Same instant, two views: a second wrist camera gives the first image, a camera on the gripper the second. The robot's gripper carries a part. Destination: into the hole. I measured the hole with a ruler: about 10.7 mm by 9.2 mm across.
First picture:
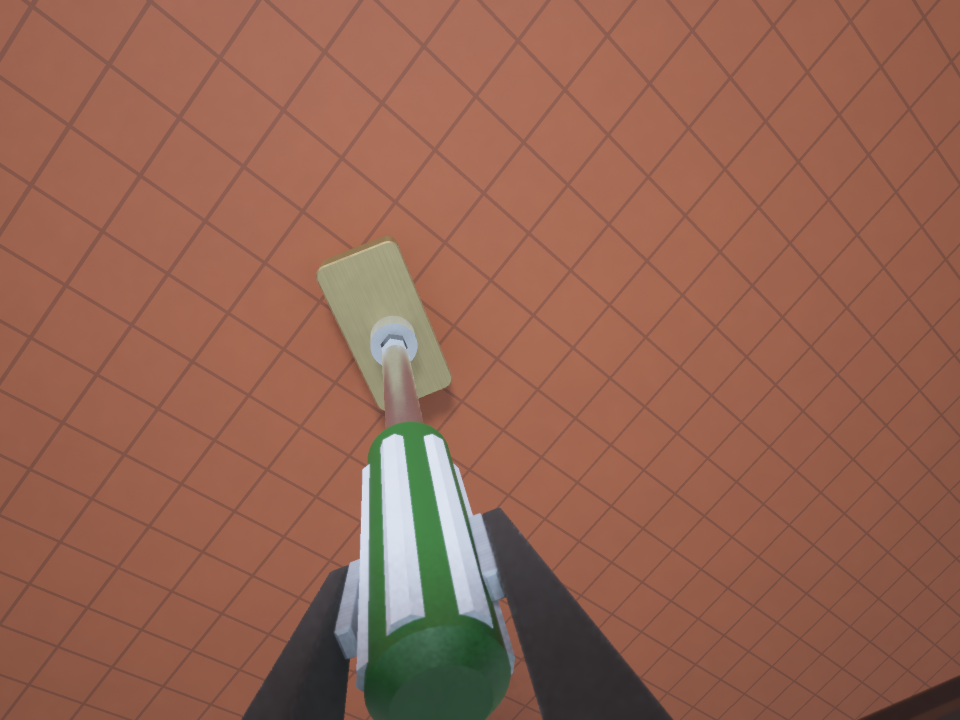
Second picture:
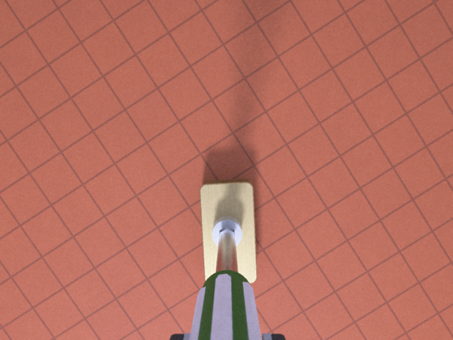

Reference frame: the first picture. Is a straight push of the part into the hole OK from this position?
Not yet. Turn the part 3 degrees counterclockwise, as seen from its tail end. Then slide it straight in.
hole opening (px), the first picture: [394, 346]
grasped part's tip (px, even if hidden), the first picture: [394, 349]
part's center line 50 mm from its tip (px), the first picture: [401, 399]
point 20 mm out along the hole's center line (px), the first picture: [396, 362]
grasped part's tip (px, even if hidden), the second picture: [227, 236]
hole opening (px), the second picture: [227, 234]
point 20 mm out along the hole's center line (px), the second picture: [227, 243]
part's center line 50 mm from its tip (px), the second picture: [227, 263]
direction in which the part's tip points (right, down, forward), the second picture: [0.00, -0.08, 1.00]
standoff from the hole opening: 5 mm
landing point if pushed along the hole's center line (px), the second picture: [227, 234]
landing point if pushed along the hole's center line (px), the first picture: [394, 346]
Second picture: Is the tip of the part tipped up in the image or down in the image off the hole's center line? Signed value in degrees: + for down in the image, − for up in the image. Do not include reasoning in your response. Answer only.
0
